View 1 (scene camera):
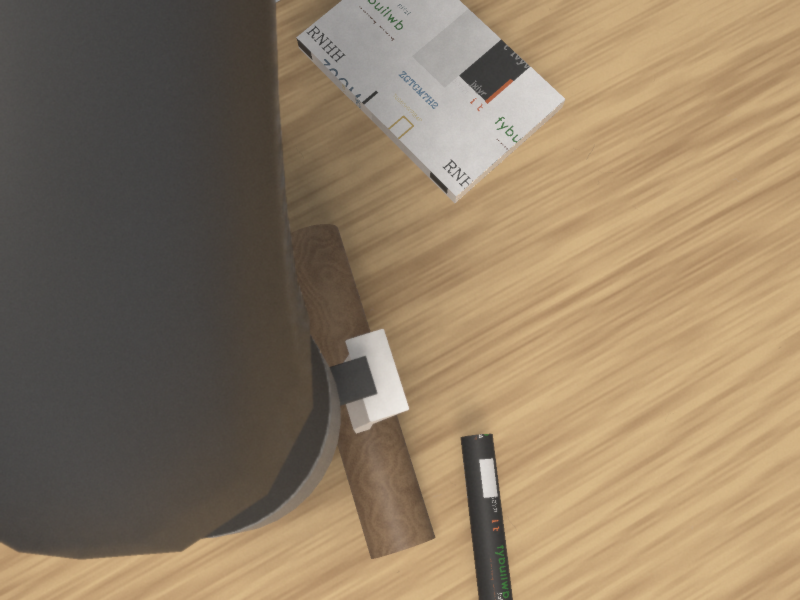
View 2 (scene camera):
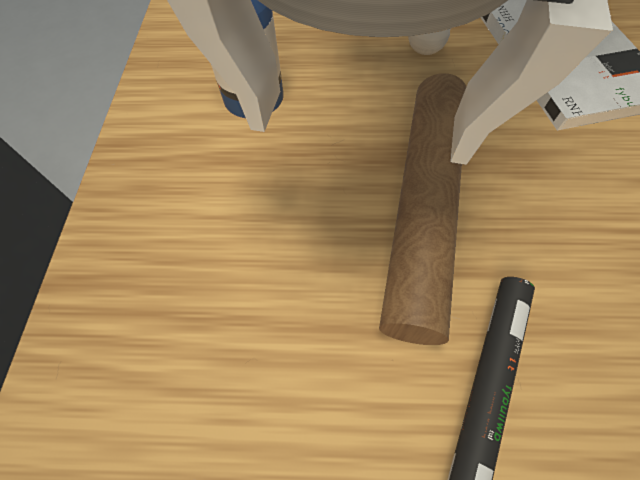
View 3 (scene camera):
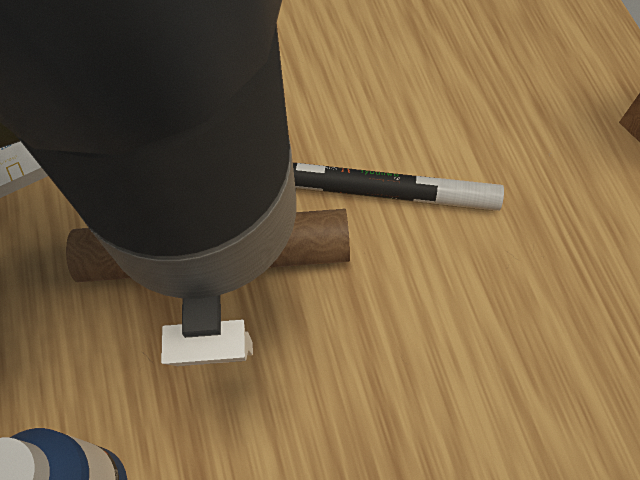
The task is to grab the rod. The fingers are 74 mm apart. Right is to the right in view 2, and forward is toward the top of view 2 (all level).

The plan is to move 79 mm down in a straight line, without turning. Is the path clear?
No.
